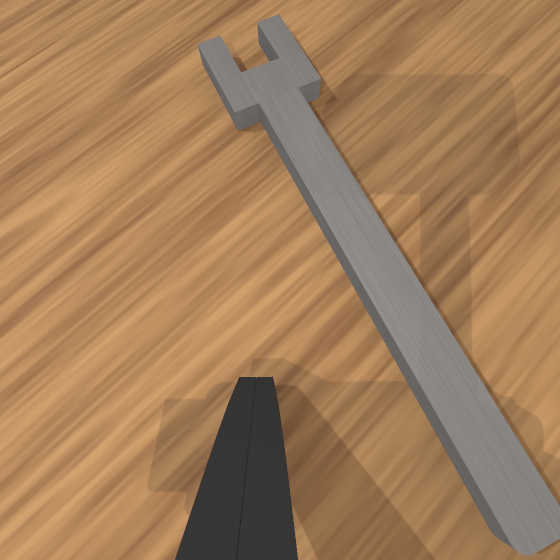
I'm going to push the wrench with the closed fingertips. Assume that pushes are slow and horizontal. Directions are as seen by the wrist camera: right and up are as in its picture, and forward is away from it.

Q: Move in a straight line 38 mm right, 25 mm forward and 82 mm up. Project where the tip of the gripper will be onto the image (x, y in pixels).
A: (351, 175)

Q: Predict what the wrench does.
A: It slides along with almost no turn.

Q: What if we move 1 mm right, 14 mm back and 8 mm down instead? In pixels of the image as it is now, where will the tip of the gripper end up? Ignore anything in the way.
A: (258, 427)

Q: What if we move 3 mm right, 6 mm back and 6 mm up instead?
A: (264, 376)

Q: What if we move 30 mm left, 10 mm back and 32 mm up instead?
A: (162, 297)

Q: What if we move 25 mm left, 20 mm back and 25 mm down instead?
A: (169, 492)

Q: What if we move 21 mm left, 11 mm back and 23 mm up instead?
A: (189, 325)
